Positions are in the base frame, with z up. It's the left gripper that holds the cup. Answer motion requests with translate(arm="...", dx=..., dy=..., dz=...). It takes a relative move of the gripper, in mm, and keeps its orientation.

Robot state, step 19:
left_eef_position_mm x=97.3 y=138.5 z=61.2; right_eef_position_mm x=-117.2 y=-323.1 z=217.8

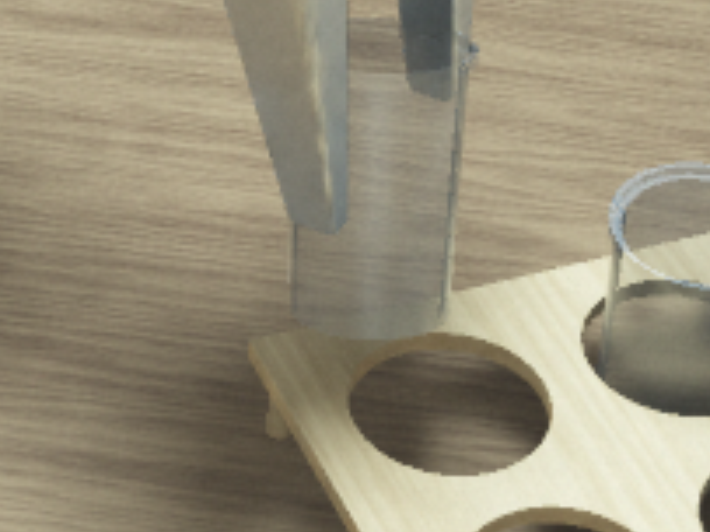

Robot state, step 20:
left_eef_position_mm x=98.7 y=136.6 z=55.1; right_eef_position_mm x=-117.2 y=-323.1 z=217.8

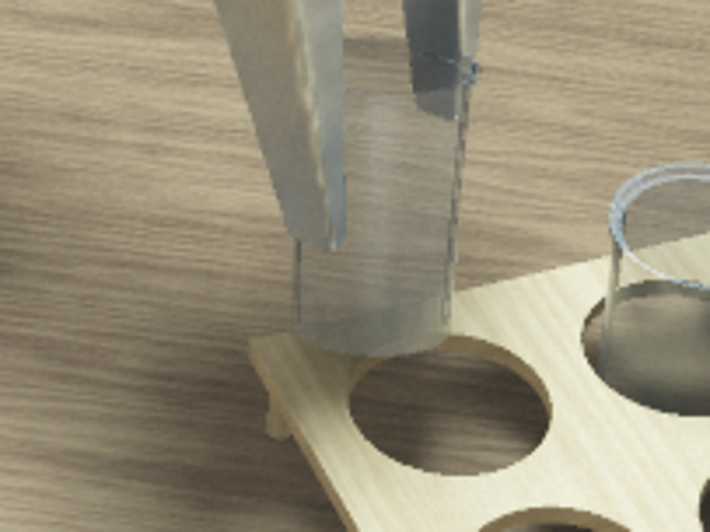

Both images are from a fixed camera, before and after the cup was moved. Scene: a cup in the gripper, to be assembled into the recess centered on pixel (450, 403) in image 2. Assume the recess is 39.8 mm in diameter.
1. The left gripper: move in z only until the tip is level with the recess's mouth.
translate(arm="left", dx=0.0, dy=0.0, dz=-7.2)
